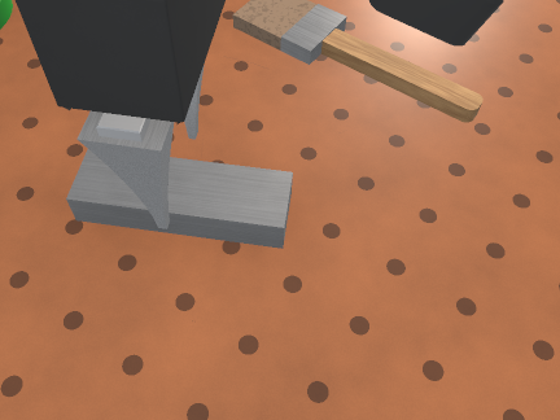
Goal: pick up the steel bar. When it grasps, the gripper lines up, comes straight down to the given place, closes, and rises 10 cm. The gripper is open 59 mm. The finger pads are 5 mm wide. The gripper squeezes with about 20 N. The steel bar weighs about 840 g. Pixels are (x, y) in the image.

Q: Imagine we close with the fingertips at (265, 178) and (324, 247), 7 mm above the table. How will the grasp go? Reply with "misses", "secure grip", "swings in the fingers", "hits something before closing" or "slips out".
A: slips out
